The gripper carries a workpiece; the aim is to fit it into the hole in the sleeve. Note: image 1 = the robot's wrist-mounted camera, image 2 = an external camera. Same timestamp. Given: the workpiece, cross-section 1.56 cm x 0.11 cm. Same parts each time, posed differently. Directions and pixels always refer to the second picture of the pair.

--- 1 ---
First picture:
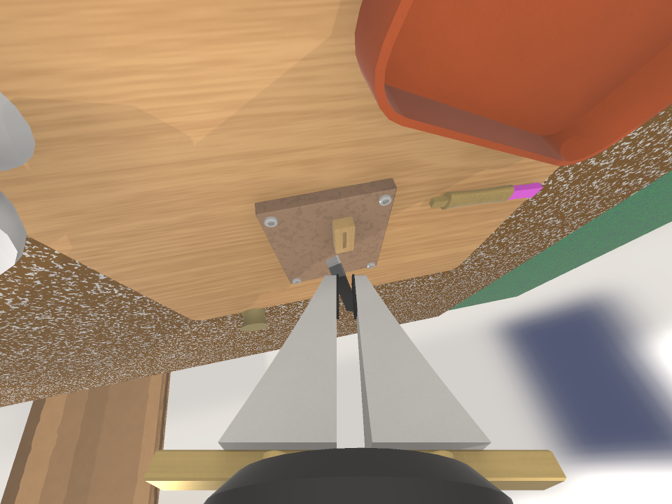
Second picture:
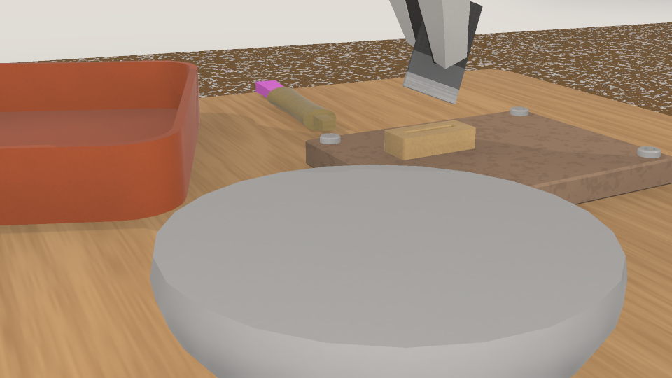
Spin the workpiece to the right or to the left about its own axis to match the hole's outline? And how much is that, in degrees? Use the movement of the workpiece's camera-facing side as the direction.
15° right
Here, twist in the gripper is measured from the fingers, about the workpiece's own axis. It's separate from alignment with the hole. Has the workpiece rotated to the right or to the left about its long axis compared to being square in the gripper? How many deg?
22° left
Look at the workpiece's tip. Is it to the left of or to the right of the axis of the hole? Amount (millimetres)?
0.8 mm left
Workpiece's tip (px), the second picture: (428, 95)

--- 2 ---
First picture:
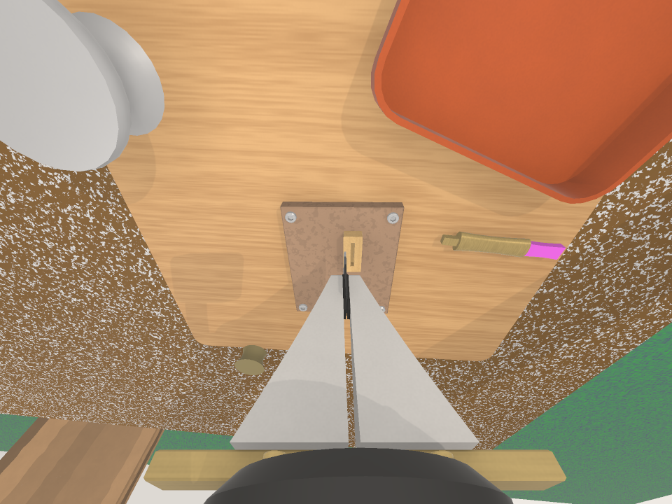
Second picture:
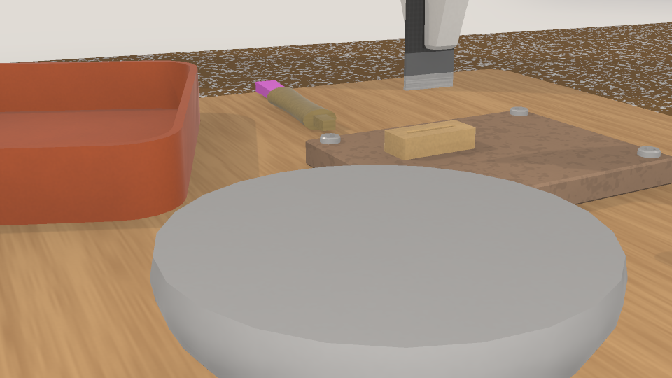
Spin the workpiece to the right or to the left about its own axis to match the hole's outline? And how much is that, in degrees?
1° right
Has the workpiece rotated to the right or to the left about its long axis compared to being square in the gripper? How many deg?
0°
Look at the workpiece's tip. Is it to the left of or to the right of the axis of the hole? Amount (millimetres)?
1.0 mm left
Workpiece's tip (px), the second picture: (428, 88)

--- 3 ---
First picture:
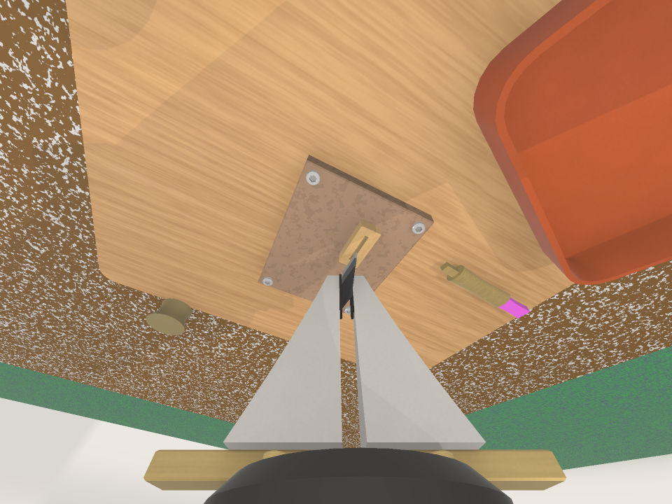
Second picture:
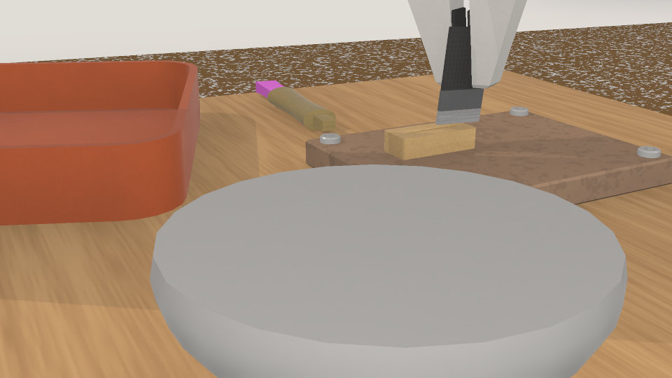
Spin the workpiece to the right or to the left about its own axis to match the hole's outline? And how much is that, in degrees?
3° left
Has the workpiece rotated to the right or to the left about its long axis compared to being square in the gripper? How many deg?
23° left
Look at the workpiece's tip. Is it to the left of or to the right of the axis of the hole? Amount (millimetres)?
7.7 mm right
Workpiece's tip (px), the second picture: (457, 122)

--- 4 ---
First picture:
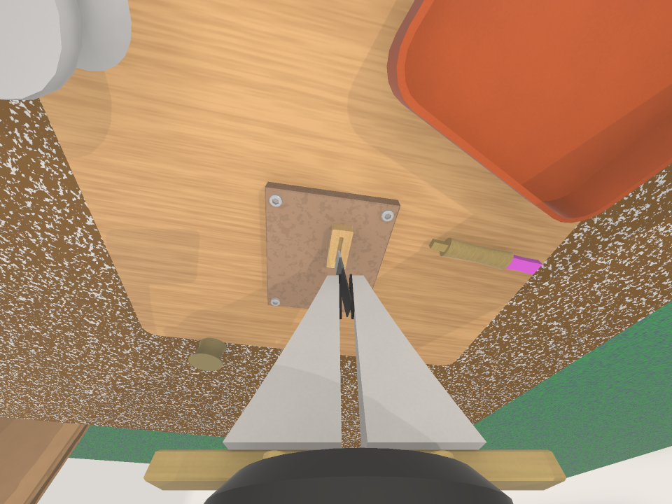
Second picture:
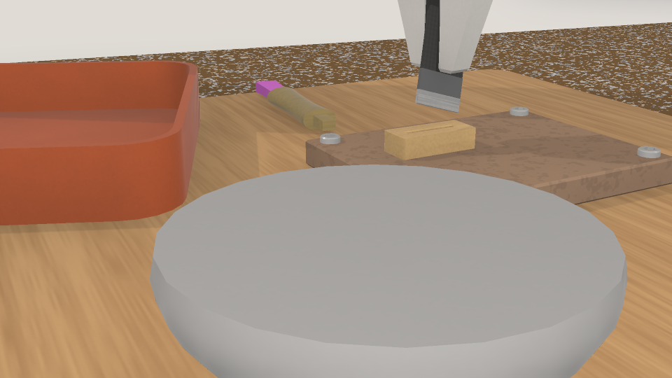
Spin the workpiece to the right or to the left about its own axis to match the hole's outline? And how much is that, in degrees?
4° left
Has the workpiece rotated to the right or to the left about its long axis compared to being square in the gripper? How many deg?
6° left
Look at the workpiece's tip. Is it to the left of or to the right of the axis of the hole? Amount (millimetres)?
1.6 mm right
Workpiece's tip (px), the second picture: (437, 107)

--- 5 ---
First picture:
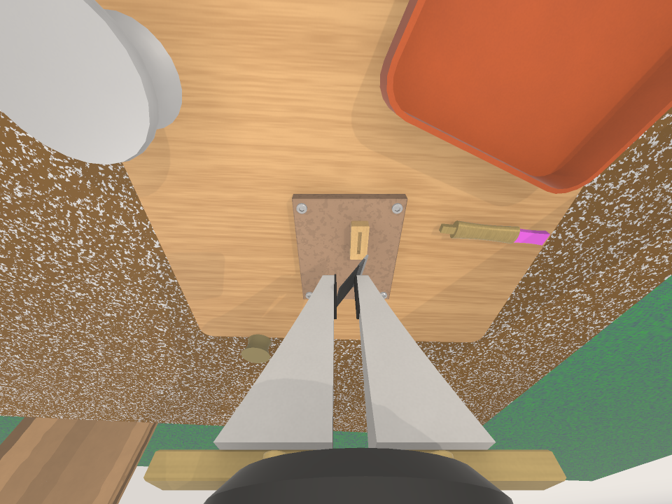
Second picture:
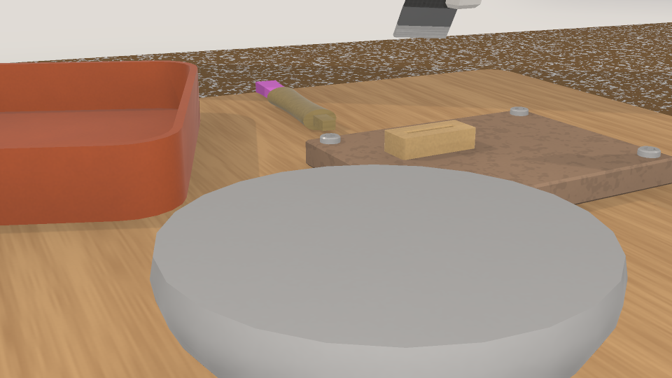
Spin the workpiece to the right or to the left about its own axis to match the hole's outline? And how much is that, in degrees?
11° right
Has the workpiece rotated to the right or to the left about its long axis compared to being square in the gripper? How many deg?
11° left
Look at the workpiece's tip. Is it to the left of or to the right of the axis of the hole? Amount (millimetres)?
4.1 mm left
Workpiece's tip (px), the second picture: (419, 36)

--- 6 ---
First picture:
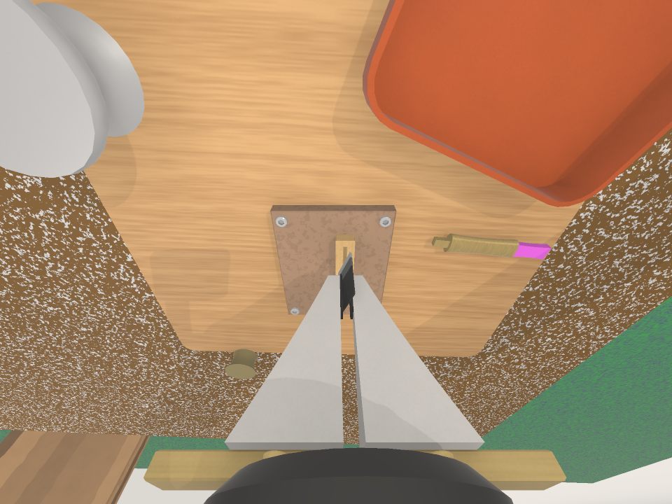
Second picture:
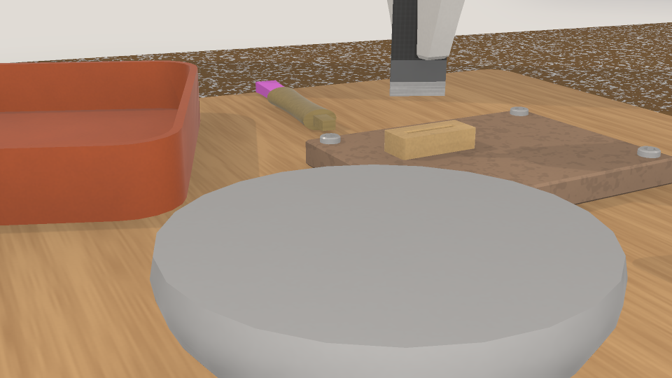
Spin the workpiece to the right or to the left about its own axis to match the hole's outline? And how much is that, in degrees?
22° right
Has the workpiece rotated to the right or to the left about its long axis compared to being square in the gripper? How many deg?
22° left
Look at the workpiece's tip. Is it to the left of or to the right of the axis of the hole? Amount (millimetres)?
4.2 mm left
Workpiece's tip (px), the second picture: (417, 95)
